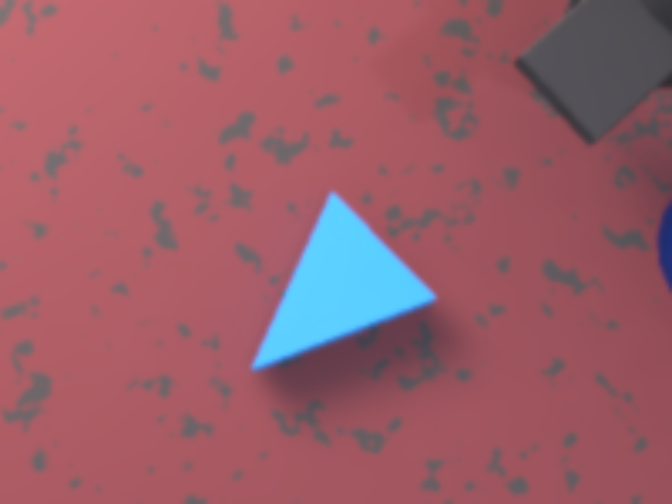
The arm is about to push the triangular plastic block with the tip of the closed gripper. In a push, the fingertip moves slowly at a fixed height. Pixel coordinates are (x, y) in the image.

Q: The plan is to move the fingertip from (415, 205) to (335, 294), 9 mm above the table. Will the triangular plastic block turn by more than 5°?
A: No
